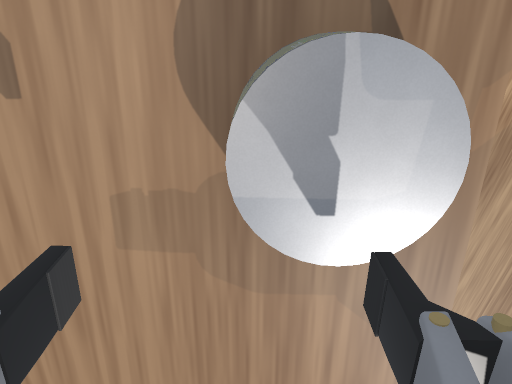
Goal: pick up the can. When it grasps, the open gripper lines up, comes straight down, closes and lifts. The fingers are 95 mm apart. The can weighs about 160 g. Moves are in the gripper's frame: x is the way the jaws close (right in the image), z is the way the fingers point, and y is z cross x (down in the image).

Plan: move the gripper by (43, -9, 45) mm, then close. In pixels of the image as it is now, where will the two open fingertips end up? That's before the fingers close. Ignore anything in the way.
(221, 196) and (444, 200)

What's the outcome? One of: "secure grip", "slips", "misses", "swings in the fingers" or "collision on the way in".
secure grip

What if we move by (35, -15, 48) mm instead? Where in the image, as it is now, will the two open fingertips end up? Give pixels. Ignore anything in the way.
(201, 180) and (423, 184)

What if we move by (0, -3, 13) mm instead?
(91, 245) and (358, 250)

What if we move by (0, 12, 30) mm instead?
(113, 254) and (344, 259)
